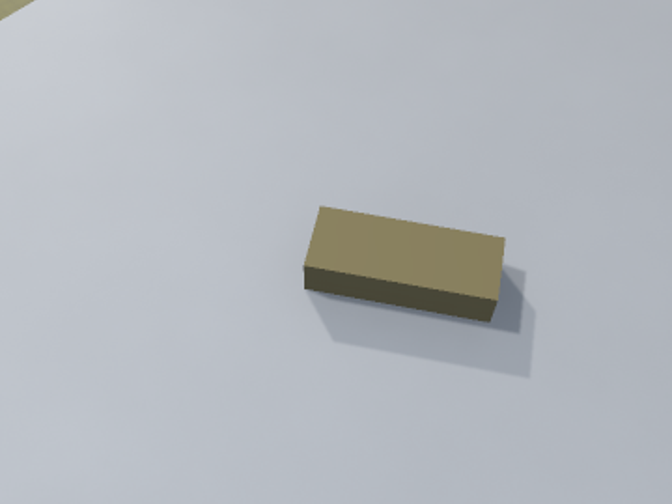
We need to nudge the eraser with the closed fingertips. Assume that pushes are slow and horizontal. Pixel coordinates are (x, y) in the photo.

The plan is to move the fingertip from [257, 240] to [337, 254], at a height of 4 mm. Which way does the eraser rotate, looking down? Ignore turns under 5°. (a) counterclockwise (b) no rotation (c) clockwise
b
